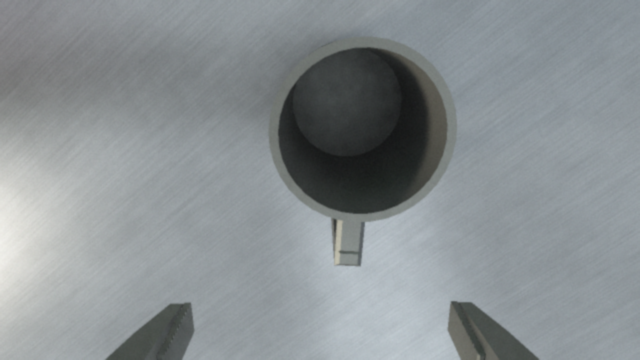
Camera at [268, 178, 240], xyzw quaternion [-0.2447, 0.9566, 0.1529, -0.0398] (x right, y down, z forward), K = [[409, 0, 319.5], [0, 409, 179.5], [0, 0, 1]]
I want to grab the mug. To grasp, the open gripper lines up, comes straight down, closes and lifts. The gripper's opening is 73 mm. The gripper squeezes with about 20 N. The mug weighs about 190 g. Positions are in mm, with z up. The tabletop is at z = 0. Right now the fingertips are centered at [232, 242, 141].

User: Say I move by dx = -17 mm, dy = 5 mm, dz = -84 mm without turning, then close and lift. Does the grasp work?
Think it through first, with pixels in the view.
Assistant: Open fingertips: [271, 230] and [420, 230]
Their height above the table: 57 mm
Way in: clear.
The fingers overlap it by 23 mm from their tips.
Width at the pads: 12 mm
Once gripped, the pads press on it head-on.
Weight: about 190 g
Center of mass: [350, 126], 48 mm horizontally from the middle of where it's gripped
The pads can hold that.
Answer: Yes.

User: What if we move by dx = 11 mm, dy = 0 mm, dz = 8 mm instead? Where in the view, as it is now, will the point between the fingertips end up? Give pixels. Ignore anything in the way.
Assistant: [283, 318]

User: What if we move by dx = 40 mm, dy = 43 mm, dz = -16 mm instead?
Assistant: [153, 332]
